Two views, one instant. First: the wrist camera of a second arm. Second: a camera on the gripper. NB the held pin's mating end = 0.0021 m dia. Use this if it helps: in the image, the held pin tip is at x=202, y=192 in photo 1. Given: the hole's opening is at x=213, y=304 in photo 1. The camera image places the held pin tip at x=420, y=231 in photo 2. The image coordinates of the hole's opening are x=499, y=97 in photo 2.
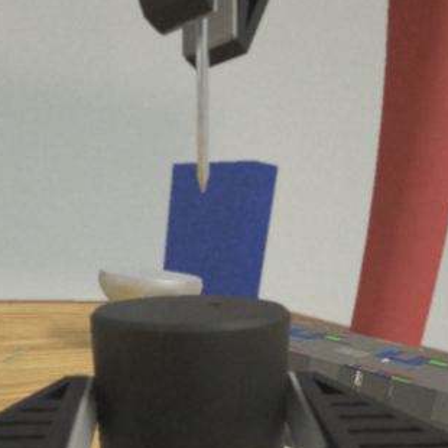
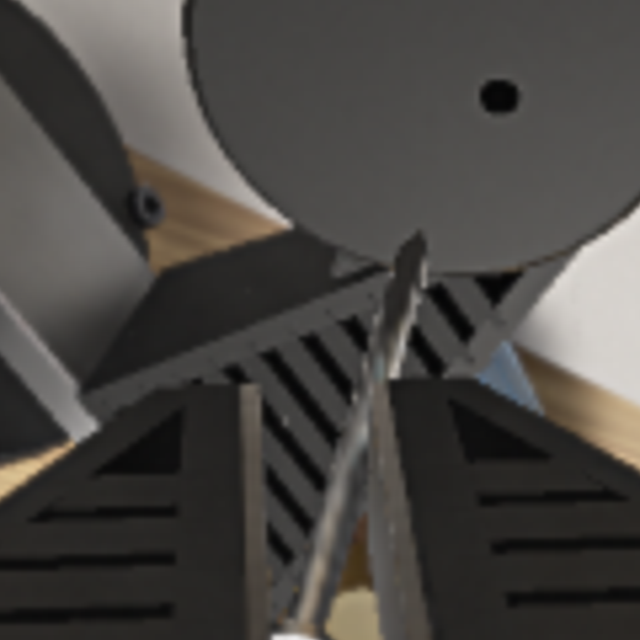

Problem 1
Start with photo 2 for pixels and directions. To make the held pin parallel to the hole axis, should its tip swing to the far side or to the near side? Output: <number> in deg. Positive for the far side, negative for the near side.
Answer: 0
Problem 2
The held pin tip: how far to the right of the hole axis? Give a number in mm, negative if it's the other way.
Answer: -2.8
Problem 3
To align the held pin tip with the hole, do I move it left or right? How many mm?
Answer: 2.8 mm right
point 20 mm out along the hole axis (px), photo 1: x=214, y=197
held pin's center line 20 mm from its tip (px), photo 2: x=366, y=415
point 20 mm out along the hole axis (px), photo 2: x=463, y=240
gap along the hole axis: 20.8 mm
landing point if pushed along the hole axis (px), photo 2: x=463, y=83
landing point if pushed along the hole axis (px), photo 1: x=203, y=306
